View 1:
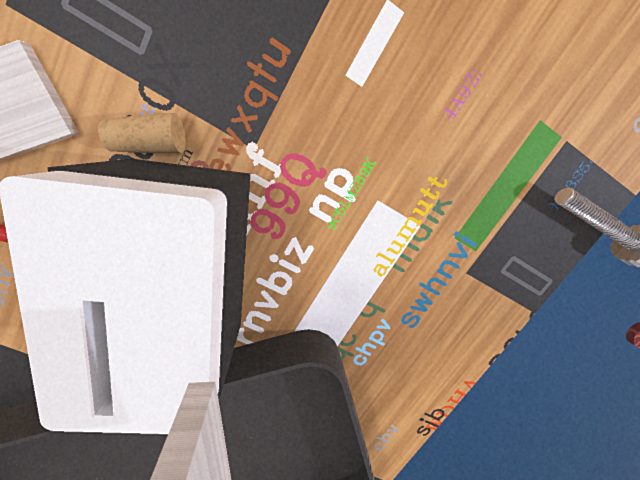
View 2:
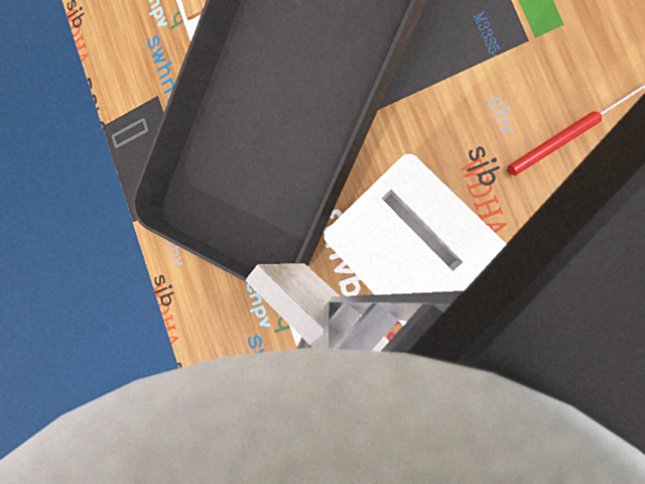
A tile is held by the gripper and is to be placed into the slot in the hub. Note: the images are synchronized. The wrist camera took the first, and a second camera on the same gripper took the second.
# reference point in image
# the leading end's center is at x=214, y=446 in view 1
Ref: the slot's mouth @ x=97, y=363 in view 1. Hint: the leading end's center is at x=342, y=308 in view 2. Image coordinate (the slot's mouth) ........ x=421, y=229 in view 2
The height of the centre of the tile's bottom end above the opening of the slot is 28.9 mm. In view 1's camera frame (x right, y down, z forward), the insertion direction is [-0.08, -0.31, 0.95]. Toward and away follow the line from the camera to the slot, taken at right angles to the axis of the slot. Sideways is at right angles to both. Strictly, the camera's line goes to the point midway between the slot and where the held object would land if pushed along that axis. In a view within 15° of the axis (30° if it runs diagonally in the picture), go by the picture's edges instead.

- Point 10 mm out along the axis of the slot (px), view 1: x=77, y=386
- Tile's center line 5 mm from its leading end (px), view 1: x=209, y=466
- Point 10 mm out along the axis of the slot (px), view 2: x=423, y=228
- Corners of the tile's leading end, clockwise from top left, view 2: x=304, y=263, x=393, y=345, x=383, y=357, x=295, y=274
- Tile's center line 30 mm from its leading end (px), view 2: x=319, y=322
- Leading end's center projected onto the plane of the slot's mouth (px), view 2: x=351, y=295
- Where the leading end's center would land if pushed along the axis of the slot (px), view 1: x=234, y=368

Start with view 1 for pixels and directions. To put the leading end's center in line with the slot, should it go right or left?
Left

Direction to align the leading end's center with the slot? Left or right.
Left

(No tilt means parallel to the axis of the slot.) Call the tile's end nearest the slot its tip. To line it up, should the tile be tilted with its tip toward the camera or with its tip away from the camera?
Tilt it 4.9° with its tip away from the camera.

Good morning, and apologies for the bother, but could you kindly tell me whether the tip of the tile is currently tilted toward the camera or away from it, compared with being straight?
Toward

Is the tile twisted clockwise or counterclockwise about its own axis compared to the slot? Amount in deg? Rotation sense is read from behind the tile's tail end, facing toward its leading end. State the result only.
Counterclockwise, 7.1°

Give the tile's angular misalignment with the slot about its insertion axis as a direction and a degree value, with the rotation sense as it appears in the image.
anticlockwise 7.1 deg

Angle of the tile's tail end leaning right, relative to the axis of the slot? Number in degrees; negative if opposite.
+2.3

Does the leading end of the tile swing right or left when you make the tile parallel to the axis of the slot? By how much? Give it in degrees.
Right, 2.3°

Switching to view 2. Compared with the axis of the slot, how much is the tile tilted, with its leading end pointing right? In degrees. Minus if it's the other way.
+3.8
